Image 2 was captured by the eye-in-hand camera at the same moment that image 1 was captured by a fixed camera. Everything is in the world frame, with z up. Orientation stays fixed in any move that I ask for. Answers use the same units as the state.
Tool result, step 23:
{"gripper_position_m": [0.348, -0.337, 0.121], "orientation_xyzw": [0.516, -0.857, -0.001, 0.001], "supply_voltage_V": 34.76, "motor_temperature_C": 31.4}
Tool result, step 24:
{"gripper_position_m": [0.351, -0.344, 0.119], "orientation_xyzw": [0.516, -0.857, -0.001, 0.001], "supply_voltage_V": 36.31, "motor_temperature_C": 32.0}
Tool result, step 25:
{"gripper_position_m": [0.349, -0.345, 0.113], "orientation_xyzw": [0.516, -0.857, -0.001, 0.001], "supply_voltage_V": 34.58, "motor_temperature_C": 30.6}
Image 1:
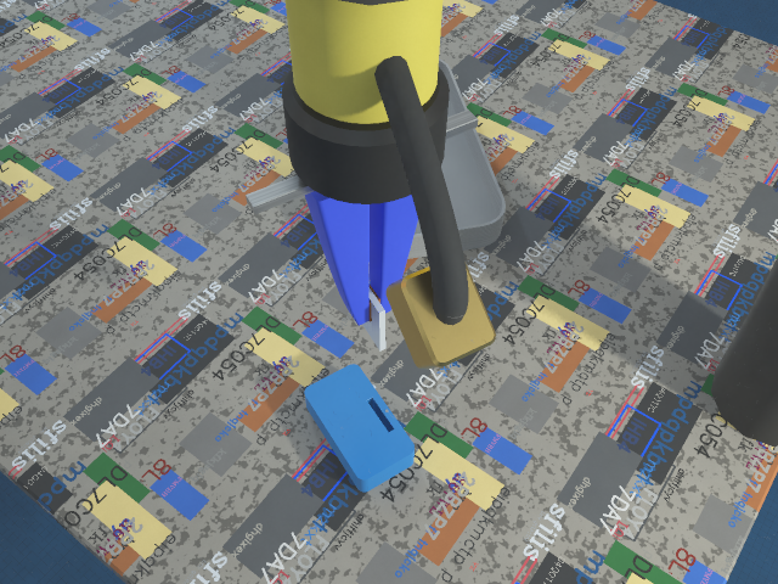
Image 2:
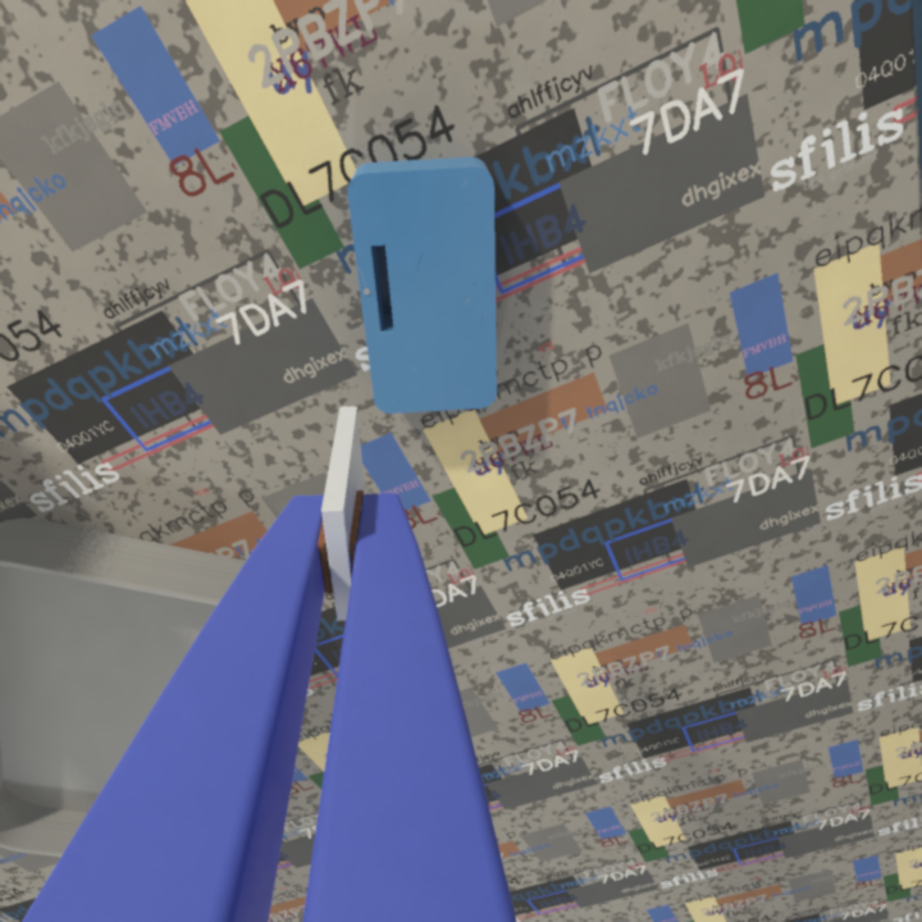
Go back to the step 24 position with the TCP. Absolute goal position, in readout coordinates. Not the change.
[0.351, -0.344, 0.119]
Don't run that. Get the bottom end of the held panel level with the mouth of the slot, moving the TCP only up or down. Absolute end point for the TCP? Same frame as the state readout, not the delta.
[0.349, -0.345, 0.043]
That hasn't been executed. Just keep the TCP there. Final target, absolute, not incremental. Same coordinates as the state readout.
[0.349, -0.345, 0.113]
